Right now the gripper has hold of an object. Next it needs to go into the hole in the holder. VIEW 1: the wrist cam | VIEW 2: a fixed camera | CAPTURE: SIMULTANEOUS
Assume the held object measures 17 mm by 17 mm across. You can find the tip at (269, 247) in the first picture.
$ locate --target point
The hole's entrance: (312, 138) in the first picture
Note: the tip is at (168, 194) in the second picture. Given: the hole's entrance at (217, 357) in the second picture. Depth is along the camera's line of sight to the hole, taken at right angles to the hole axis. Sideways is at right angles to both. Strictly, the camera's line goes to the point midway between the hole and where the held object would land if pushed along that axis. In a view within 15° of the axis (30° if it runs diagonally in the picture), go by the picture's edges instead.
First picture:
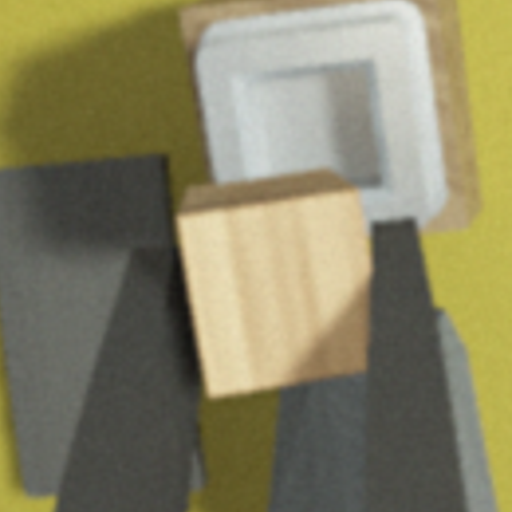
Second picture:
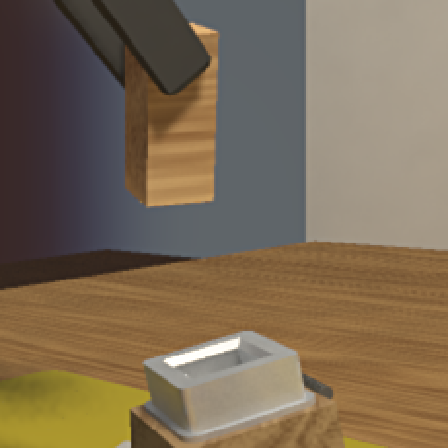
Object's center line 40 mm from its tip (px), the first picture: (282, 293)
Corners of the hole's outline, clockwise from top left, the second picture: (171, 360), (236, 340), (265, 355), (196, 375)

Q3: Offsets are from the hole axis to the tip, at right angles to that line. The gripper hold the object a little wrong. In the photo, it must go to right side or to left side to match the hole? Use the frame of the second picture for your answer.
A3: Right side

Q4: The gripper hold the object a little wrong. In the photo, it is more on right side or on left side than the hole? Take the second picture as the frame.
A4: Left side
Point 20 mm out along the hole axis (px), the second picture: (201, 282)
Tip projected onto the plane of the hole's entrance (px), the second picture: (203, 361)
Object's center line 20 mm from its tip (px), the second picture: (169, 114)
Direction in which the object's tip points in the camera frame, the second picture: [0.00, 0.95, 0.31]

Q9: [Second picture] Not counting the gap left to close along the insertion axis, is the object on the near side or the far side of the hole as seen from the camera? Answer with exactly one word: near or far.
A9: near

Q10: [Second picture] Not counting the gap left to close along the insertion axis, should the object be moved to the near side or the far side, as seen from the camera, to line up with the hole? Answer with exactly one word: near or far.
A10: far
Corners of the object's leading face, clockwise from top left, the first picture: (188, 187), (327, 166), (349, 305), (211, 327)

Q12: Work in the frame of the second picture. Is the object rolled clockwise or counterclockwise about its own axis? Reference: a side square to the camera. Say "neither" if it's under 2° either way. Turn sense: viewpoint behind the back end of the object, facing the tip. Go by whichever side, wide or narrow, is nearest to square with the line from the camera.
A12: Counterclockwise
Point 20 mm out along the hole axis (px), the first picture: (293, 170)

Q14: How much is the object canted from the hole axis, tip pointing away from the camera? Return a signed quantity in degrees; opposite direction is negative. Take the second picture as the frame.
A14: 9

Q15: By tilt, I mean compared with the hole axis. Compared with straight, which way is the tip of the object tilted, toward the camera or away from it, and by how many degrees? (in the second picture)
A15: Away from the camera, 9°

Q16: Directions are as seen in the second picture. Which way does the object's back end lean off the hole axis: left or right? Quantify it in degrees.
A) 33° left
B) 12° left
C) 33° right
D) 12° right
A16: D

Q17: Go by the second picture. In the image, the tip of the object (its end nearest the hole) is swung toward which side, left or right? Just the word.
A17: left
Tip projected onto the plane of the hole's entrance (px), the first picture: (316, 163)

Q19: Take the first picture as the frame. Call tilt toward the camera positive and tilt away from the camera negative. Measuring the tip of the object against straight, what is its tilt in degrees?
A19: -15°

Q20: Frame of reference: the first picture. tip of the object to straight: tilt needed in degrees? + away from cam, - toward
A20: -15°
